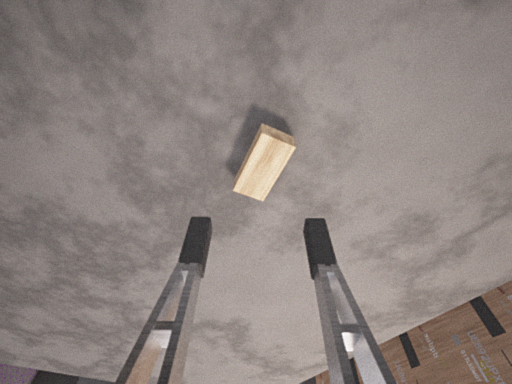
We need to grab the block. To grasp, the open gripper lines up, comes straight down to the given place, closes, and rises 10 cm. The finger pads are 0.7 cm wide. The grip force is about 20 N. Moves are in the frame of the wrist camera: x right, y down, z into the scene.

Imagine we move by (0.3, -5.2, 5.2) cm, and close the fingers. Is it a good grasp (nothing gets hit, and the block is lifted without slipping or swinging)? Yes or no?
No
